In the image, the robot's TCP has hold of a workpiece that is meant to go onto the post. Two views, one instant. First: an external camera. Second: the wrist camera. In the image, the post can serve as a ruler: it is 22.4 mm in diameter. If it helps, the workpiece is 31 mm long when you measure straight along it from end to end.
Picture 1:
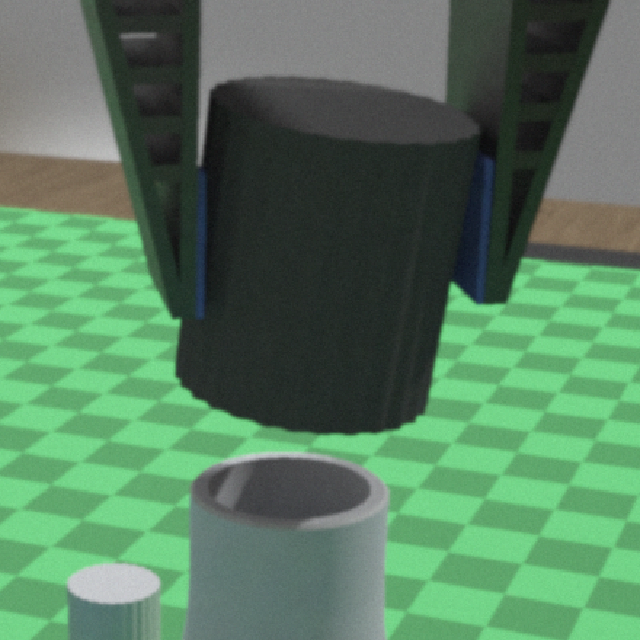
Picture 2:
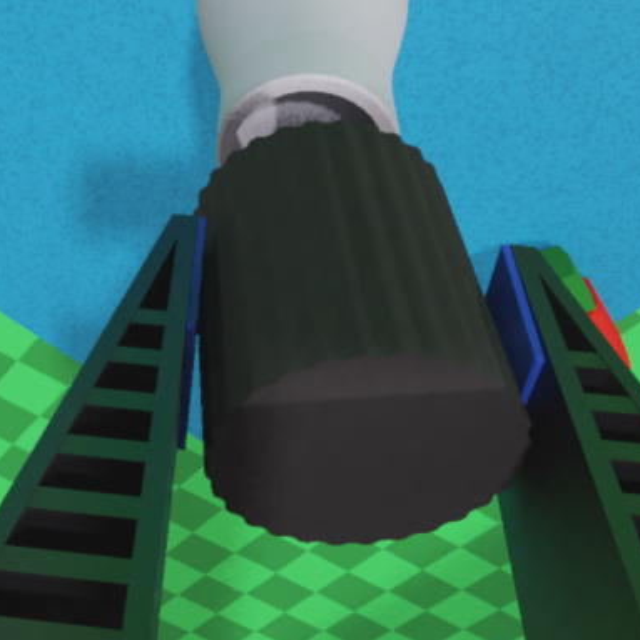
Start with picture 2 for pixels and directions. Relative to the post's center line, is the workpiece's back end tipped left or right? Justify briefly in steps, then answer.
Leading end at [317, 220]
30 mm back along its center line: [364, 454]
If it were straight, that would be at [329, 439]
The difference has a component of 34.9 px right
At about 11.81 px/mm, that's 34.9 / 11.81 = 3.0 mm
Its back end leans asin(3.0 / 30) = 6° that way, so its leading end points left
=> Right
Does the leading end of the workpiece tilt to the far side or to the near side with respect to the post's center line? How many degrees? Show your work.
Leading end at [317, 220]
30 mm back along its center line: [364, 454]
If it were straight, that would be at [329, 439]
The difference has a component of 16.4 px to the far side
At about 7.54 px/mm, that's 16.4 / 7.54 = 2.2 mm
Its back end leans asin(2.2 / 30) = 4° that way, so its leading end points to the near side
=> Near side, 4°
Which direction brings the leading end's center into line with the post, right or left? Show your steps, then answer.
Leading end at [317, 220], post at [307, 155]
Gap along the axis ≈ 12.2 mm
Pushed straight on, it lands at [314, 158]
Its miss has a component of 6.3 px right
Scale that way ≈ 8.29 px/mm
Offset = 6.3 / 8.29 = 0.8 mm
=> Left
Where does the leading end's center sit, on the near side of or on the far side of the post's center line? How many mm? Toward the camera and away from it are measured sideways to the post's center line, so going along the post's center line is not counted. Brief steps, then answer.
Picture 2: leading end at [317, 220], post at [307, 155]
Picture 1: leading end at [300, 384], post at [289, 486]
Let g be the gap along the axis, d the offset away from picture 2's camera, and s the offset to the right in picture 2
s ≈ 0.8 mm
In picture 2 it looks 7.3 mm out along the axis: 0.57 g + 0.82 d = 7.3
In picture 1 it looks 11.2 mm out along the axis: 0.92 g - 0.35 d + 0.14 s = 11.2
Solving: g = 12.2 mm, d = 0.4 mm
=> Far side, 0.4 mm
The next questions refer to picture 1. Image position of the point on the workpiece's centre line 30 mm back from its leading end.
[344, 113]
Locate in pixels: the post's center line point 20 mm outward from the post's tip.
[294, 315]
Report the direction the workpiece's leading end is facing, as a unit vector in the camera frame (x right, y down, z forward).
[-0.10, 0.89, 0.44]
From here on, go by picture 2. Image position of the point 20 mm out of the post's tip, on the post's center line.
[312, 264]
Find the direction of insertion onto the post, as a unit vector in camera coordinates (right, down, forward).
[0.10, -0.56, 0.82]
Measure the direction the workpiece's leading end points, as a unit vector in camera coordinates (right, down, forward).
[-0.01, -0.61, 0.79]
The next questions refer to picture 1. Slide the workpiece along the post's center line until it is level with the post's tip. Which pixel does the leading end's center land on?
[296, 487]
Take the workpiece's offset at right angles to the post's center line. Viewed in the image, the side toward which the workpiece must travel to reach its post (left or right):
Left
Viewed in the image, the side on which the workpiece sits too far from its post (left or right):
Right
